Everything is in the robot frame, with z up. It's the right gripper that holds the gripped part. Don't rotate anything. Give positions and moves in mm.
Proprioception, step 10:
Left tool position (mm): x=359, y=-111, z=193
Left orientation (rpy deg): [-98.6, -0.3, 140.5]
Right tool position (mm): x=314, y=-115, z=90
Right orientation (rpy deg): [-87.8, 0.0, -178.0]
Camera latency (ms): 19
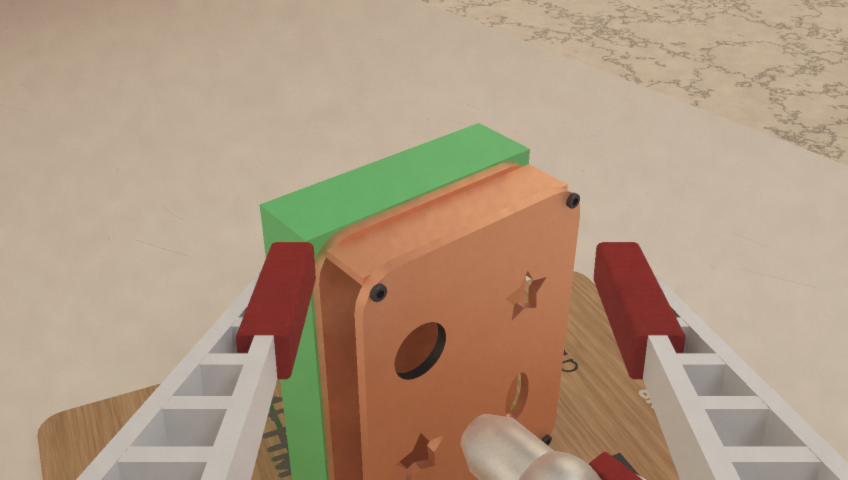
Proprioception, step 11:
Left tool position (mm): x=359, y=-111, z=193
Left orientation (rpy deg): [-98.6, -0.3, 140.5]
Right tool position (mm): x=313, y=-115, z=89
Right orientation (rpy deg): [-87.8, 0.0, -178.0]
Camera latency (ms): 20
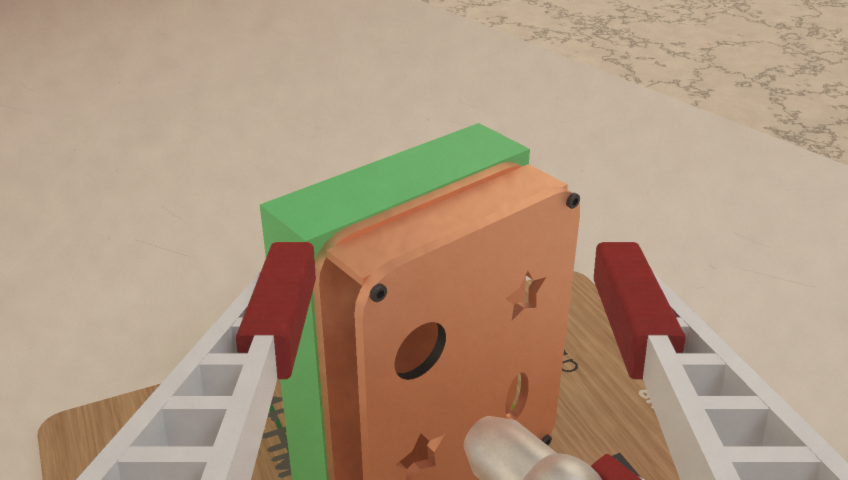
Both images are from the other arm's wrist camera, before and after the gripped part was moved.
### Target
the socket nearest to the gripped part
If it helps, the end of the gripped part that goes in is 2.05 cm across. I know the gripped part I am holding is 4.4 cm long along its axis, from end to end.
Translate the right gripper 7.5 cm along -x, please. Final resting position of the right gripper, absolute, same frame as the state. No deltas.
x=238, y=-115, z=89
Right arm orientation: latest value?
[-87.8, 0.0, -178.0]
